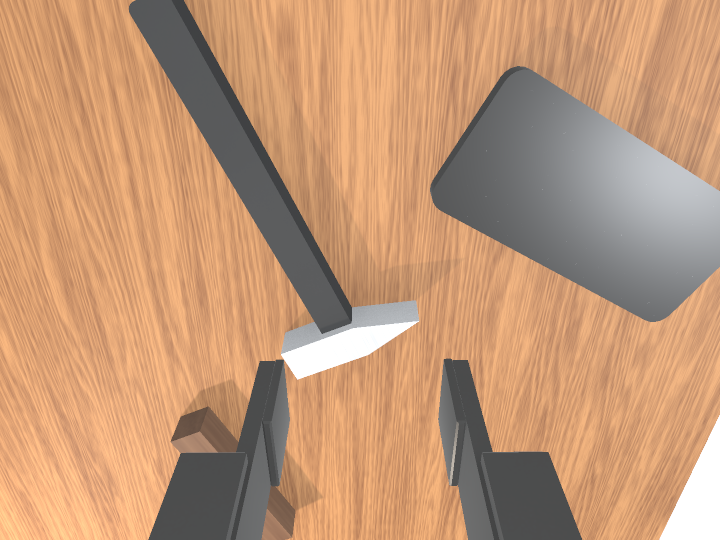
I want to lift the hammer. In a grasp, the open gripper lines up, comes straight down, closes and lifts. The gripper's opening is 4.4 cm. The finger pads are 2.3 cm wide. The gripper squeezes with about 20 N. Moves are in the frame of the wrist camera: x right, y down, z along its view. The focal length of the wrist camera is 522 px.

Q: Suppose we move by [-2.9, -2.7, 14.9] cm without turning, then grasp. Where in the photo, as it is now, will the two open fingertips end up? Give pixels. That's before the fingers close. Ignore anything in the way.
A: [273, 283] and [350, 282]

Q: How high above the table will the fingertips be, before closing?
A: 0.9 cm

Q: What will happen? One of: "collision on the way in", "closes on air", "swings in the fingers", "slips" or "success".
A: success
